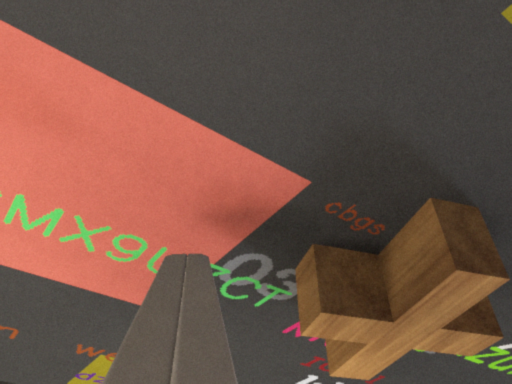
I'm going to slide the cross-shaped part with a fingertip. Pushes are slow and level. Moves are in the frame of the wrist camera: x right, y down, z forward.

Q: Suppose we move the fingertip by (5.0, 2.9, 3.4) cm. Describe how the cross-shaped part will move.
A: It slides, and turns counterclockwise by about 15° (seen from above).

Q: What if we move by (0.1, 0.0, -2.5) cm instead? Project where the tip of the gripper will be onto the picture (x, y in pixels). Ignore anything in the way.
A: (176, 274)

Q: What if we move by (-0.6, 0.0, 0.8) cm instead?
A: (172, 253)

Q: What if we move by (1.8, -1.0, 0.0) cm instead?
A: (252, 220)

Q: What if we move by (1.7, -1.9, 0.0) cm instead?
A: (250, 189)

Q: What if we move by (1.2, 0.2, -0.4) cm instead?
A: (231, 268)
